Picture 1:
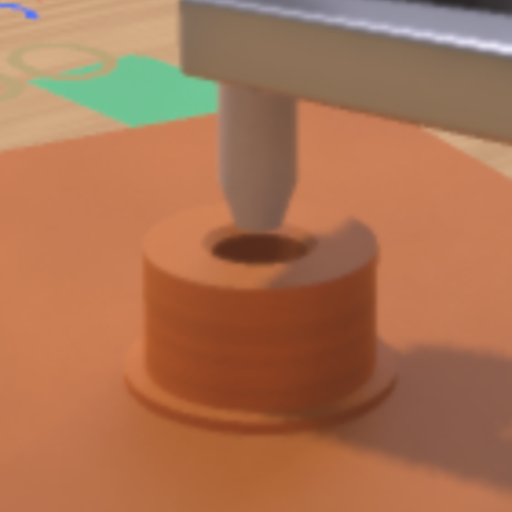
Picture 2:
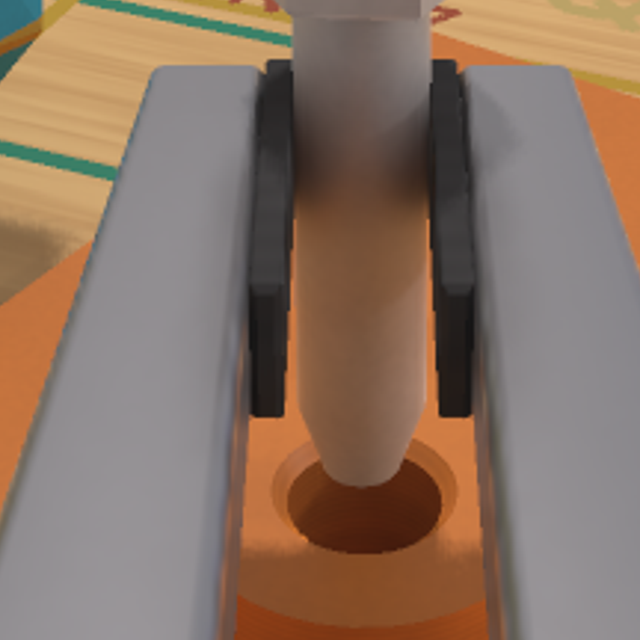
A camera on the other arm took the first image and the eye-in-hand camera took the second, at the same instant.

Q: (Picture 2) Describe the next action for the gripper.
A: It's lined up and straight, so push it straight in.
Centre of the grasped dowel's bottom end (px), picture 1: [258, 223]
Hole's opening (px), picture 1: [259, 242]
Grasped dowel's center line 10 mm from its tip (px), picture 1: [258, 121]
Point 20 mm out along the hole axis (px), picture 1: [258, 37]
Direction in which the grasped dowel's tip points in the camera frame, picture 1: [0.03, 0.93, 0.37]
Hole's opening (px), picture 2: [364, 489]
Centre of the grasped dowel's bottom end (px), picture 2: [361, 460]
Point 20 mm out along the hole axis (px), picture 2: [364, 192]
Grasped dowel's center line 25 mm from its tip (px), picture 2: [361, 80]
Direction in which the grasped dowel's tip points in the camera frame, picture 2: [0.00, 0.93, 0.36]
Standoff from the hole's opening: 2.0 mm
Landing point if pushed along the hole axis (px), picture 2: [361, 489]
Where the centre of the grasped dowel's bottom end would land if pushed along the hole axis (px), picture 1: [258, 243]
